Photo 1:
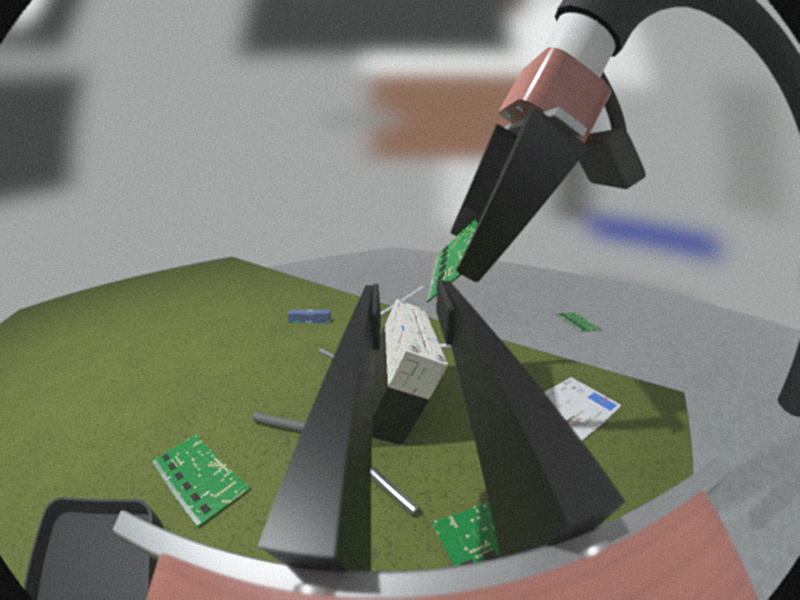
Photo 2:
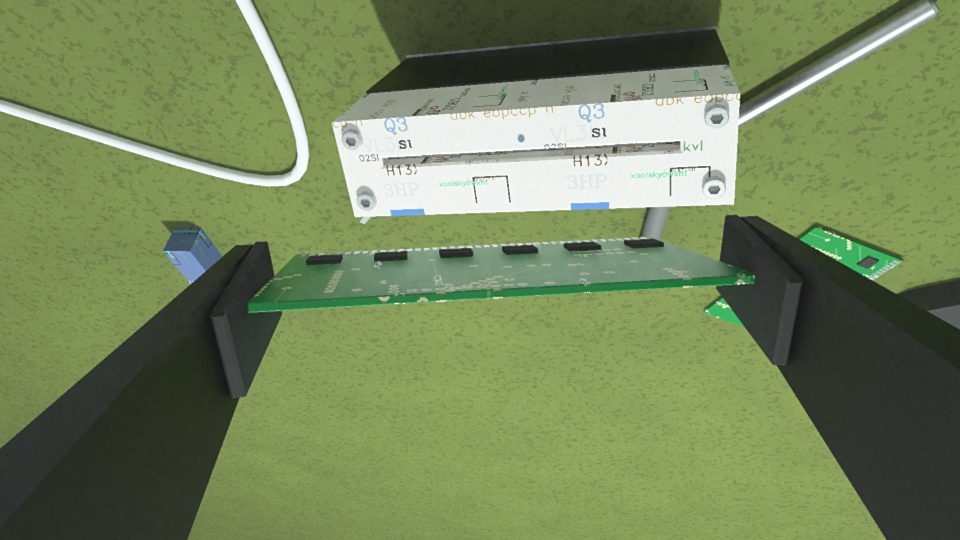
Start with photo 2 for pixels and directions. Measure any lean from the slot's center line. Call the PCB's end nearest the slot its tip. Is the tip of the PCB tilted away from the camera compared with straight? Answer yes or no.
yes
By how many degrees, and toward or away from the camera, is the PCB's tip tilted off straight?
26 degrees, away from the camera.
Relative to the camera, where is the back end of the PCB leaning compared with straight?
Toward the camera
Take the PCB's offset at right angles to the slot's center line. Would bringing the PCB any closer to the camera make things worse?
No
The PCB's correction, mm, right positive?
1 mm
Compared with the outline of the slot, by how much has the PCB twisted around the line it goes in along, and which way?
Clockwise, 5°.
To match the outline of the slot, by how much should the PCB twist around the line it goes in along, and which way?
Anticlockwise, 5°.
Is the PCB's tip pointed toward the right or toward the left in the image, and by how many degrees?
Toward the left, 9°
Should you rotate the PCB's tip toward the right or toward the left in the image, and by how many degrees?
Toward the right, 9°
